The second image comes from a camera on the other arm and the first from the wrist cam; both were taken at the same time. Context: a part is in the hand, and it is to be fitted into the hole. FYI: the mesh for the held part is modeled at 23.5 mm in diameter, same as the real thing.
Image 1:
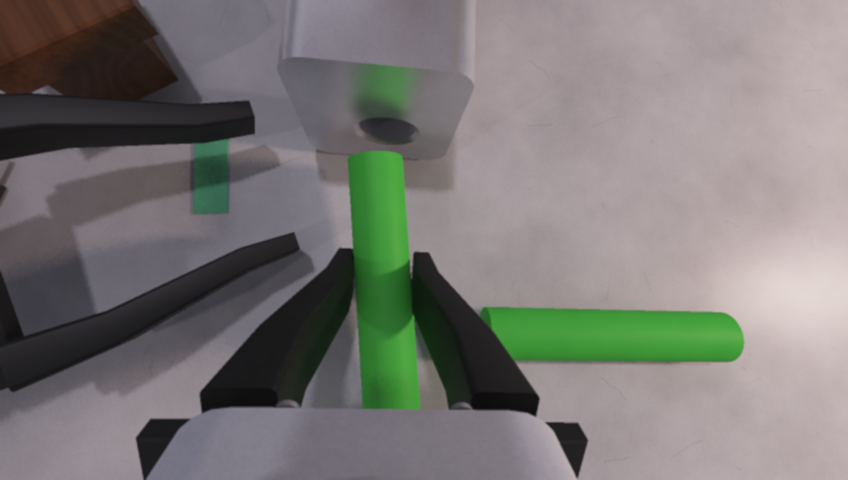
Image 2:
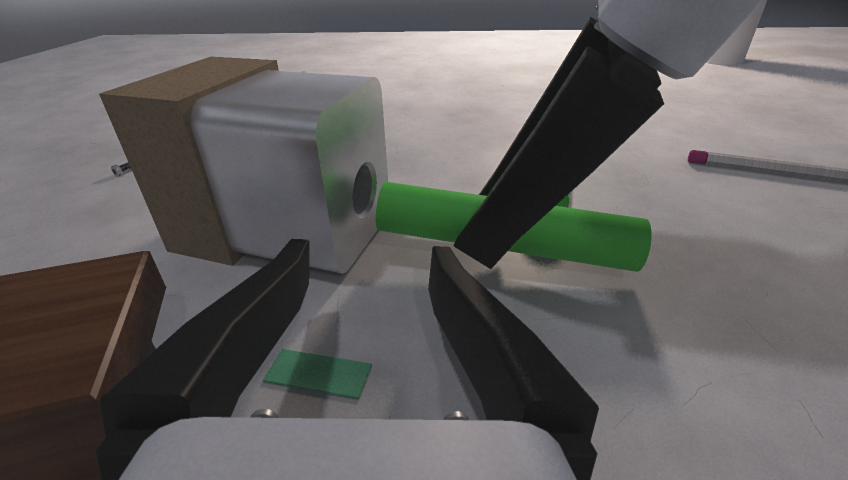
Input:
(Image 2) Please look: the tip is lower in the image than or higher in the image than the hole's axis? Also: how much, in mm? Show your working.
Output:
Tip at [382, 206], hole at [365, 190]
Gap along the axis ≈ 10.6 mm
Pushed straight in, it lands at [362, 203]
Its miss has a component of 13.2 px toward the bottom of the picture
Scale that way ≈ 2.07 px/mm
Offset = 13.2 / 2.07 = 6.4 mm
=> Lower, 6.4 mm
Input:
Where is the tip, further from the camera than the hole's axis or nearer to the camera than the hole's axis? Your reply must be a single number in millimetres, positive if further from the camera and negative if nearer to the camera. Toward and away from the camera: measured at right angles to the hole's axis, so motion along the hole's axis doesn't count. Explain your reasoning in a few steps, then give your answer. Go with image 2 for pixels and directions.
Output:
Image 2: tip at [382, 206], hole at [365, 190]
Image 1: tip at [375, 159], hole at [387, 132]
Let g be the gap along the axis, d the offset away from image 2's camera, and s the offset downward in image 2
s ≈ 6.4 mm
In image 2 it looks 9.1 mm out along the axis: 0.91 g + 0.4 d - 0.01 s = 9.1
In image 1 it looks -4.5 mm across the axis (right is positive): 0.85 d - 0.52 s = -4.5
Solving: g = 10.7 mm, d = -1.4 mm
=> -1.4
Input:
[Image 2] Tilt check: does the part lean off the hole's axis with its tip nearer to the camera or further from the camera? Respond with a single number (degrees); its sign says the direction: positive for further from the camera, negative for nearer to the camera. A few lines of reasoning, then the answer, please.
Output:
If it were straight, the part would be seen about 69° from end-on
It's seen about 77° from end-on
Its tail end leans 77 - 69 = 8° further from the camera, so its tip points nearer to the camera
=> -8
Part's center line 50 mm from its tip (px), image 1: [382, 275]
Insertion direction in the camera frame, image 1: [0.04, -0.99, 0.16]
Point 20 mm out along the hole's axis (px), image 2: [404, 195]
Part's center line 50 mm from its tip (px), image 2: [487, 222]
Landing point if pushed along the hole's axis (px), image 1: [376, 135]
